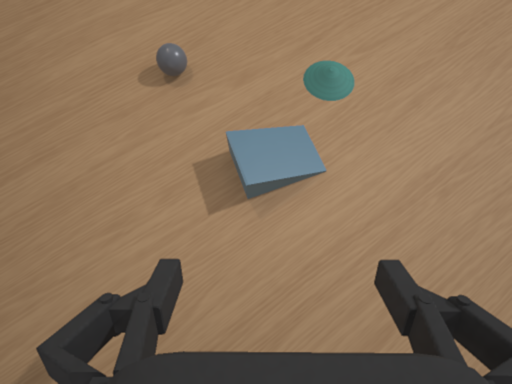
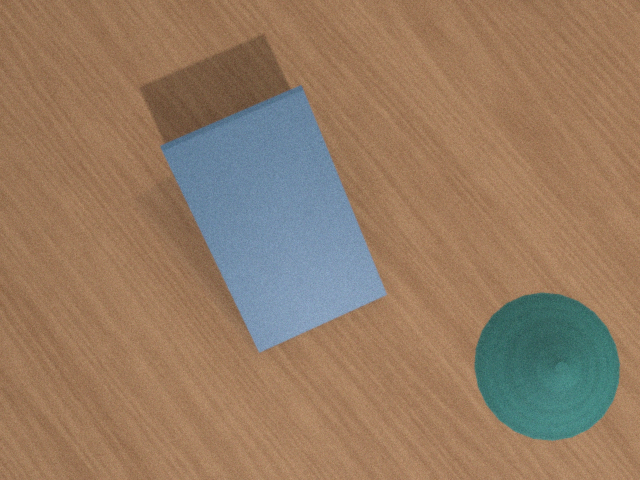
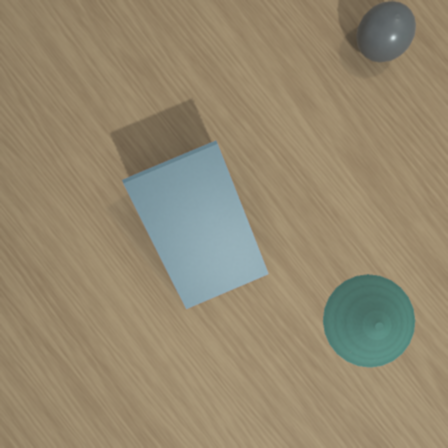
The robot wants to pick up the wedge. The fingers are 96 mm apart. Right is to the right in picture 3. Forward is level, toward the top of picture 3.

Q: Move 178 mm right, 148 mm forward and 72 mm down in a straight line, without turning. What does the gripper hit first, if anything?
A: Nothing
